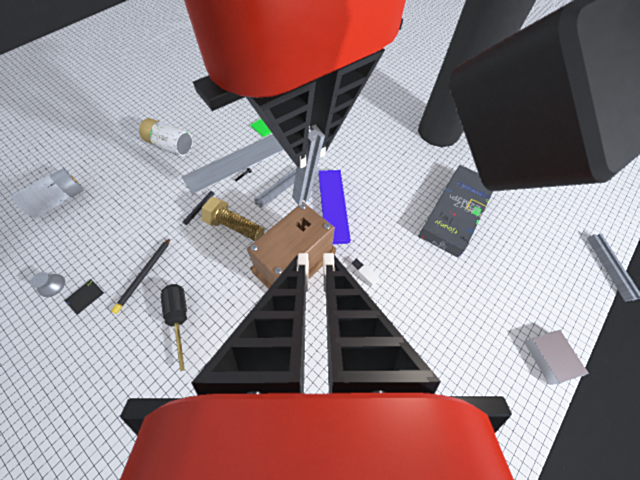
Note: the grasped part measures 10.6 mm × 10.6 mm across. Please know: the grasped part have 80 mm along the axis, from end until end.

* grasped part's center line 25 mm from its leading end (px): (303,182)
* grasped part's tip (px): (300,199)
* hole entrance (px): (303,224)
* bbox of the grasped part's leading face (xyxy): [292, 192, 307, 205]
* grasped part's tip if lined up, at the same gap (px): (302,200)
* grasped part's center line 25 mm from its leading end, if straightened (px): (299,180)
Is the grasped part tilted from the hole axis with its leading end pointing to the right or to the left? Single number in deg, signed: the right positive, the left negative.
-8
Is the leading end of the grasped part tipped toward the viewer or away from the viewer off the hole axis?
away
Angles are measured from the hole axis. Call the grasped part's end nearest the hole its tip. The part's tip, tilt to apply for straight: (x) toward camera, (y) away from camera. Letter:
x
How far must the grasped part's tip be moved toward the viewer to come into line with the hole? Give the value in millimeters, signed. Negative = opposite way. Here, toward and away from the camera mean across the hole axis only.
+1.6
